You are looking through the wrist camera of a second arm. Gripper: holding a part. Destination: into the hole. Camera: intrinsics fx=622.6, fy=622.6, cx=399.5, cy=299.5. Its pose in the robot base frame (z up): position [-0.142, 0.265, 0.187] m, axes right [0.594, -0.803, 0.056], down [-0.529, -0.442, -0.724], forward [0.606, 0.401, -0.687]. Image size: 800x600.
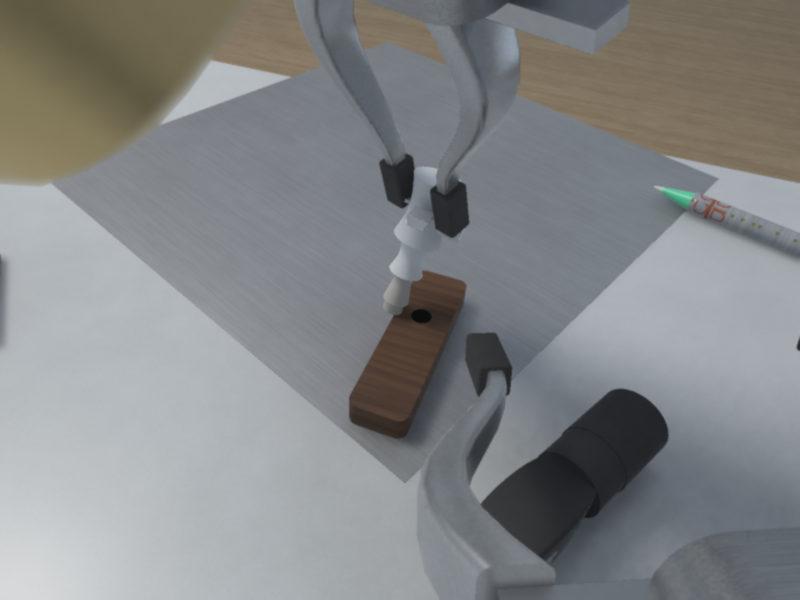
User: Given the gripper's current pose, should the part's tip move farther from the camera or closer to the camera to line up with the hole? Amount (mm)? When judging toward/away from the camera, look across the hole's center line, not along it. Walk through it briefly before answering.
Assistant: Tip at (392, 309), hole at (421, 316)
Gap along the axis ≈ 1.3 mm
Pushed straight in, it lands at (392, 311)
Its miss has a component of 1.9 px farther from the camera
Scale that way ≈ 1.77 px/mm
Offset = 1.9 / 1.77 = 1.1 mm
Final answer: 1.1 mm closer
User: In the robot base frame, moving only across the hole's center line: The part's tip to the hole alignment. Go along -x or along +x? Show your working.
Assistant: Move right ≈ 11.7 mm, along [0.54, -0.84, 0.00]
Move farther from the camera ≈ -1.1 mm, along [0.84, 0.54, 0.00]
x: 11.7 × 0.54 + -1.1 × 0.84 = 5.4 mm
Final answer: +x
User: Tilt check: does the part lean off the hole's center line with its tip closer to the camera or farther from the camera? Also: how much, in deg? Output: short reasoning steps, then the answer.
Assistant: If it were straight, the part would be seen about 46° from end-on
It's seen about 58° from end-on
Its top leans 58 - 46 = 12° farther from the camera, so its tip points closer to the camera
Final answer: 12° closer
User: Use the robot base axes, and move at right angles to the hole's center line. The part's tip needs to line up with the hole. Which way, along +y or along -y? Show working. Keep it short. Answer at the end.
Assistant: Move right ≈ 11.7 mm, along [0.54, -0.84, 0.00]
Move farther from the camera ≈ -1.1 mm, along [0.84, 0.54, 0.00]
y: 11.7 × -0.84 + -1.1 × 0.54 = -10.4 mm
Final answer: -y
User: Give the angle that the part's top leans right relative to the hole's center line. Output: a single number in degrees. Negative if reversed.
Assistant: 13
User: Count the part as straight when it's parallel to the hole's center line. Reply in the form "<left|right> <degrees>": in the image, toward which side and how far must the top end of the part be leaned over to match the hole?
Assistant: left 13
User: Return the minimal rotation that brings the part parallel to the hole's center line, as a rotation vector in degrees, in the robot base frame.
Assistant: [-5, -17, 0]
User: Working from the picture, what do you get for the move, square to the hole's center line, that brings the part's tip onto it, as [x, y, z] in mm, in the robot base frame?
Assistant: [5.4, -10.5, 0.0]
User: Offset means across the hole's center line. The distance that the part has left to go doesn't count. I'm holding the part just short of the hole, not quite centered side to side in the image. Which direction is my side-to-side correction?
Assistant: Rightward.
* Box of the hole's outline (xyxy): [411, 308, 431, 323]
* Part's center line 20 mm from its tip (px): (407, 267)
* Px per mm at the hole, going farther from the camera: 1.8
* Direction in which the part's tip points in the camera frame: [-0.29, 0.80, 0.52]
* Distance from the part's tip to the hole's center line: 11.8 mm
